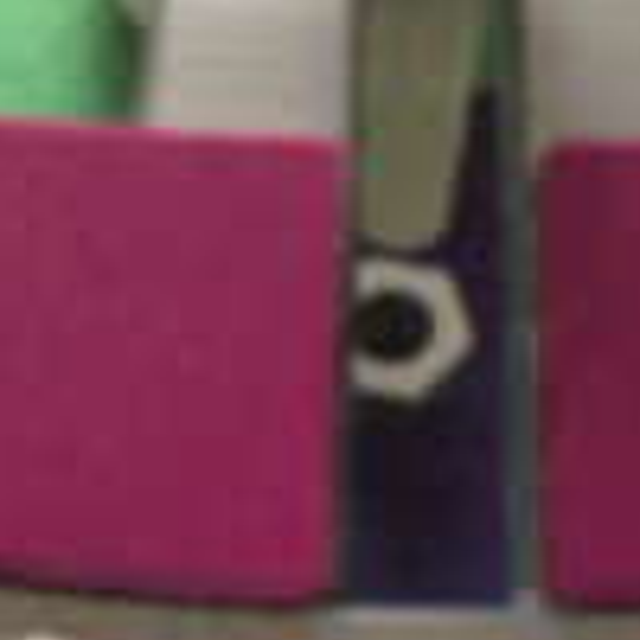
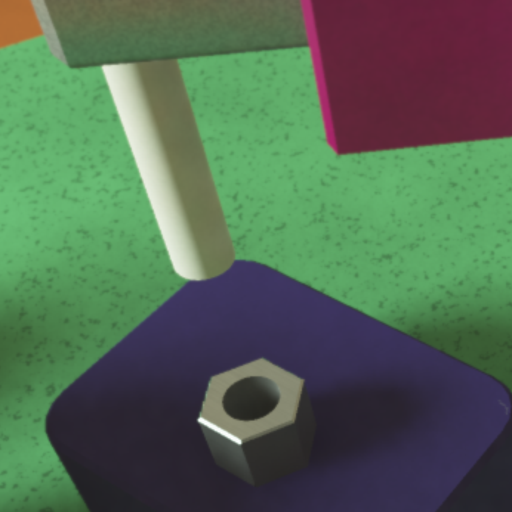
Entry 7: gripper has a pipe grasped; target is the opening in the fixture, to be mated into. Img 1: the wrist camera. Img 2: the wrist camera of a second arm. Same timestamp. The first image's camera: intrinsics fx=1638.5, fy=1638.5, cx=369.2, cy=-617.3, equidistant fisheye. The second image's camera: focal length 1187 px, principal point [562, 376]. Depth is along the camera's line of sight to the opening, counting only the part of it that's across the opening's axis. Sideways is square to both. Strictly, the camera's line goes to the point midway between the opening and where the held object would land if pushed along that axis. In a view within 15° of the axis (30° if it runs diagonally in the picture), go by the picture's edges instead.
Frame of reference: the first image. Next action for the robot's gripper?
It's lined up and straight, so push it straight in.
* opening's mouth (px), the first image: [391, 326]
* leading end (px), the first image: [399, 208]
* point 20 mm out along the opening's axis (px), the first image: [394, 258]
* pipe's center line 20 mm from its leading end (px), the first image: [411, 110]
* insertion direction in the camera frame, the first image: [0.00, 0.81, 0.59]
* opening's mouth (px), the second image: [251, 398]
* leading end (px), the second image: [204, 258]
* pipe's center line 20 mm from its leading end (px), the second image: [168, 149]
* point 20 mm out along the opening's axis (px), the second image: [223, 317]
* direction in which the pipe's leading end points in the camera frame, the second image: [0.01, 0.66, 0.75]
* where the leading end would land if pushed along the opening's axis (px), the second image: [251, 397]
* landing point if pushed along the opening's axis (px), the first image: [393, 327]
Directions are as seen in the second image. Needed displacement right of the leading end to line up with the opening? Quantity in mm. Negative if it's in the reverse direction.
0
